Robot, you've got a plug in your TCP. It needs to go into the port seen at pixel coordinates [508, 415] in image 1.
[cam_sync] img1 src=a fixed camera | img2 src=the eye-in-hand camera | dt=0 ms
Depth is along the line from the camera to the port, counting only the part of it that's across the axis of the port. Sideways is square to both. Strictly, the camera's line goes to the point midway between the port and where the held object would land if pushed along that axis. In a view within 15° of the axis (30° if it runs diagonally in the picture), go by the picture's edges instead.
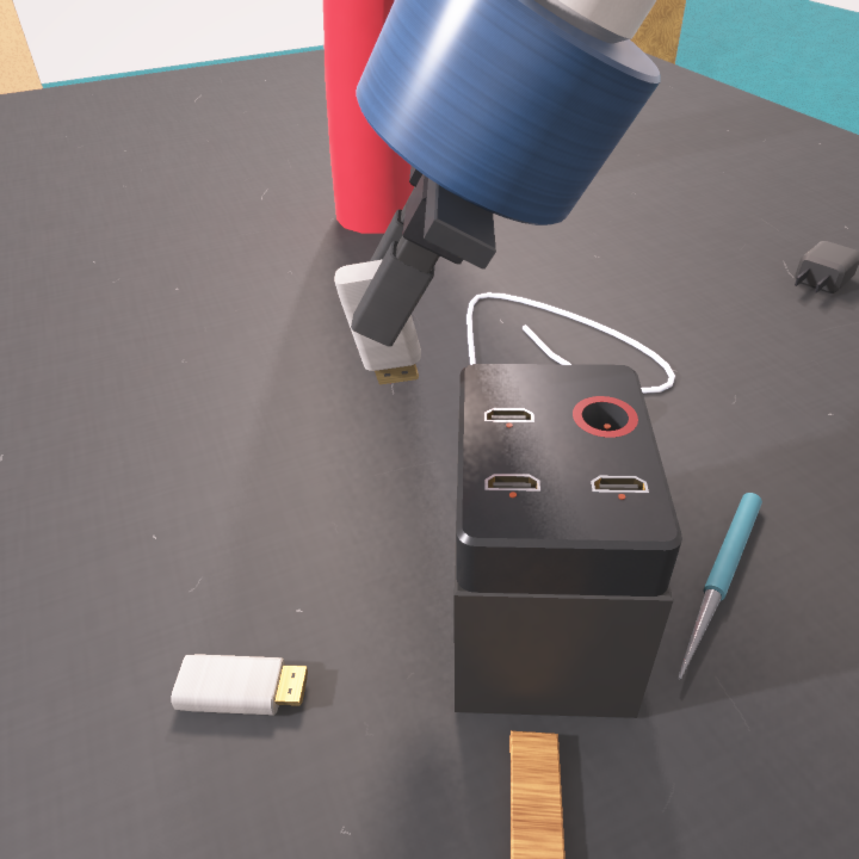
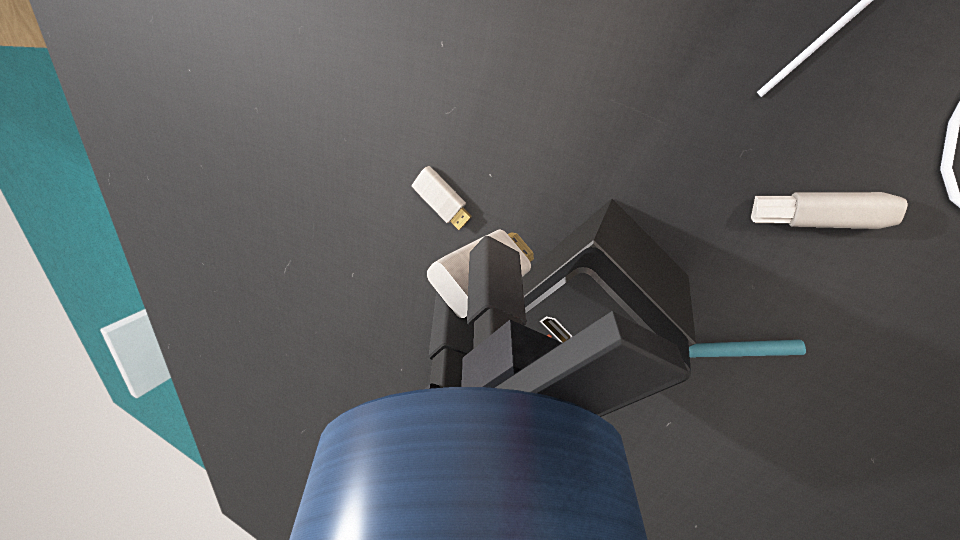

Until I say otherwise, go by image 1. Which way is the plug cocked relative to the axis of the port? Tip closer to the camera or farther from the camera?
Farther

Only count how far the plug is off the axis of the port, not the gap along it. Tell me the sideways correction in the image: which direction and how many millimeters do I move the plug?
Right, 37 mm

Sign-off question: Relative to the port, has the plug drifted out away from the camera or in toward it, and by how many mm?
Out away from the camera, 19 mm

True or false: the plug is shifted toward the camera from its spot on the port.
False

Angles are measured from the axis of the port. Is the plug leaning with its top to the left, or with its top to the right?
Top to the left

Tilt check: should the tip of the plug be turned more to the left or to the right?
left
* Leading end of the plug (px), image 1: (399, 378)
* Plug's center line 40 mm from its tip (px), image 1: (369, 285)
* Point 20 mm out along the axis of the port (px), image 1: (511, 366)
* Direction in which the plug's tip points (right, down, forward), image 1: [0.20, 0.68, 0.71]
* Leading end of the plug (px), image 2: (522, 245)
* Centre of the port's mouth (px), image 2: (558, 330)
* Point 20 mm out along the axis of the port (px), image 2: (545, 359)
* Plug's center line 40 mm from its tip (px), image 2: (460, 283)
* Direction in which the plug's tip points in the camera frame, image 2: [0.58, -0.35, 0.73]
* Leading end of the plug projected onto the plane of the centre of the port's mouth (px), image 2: (523, 244)
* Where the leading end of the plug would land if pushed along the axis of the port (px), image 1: (399, 381)
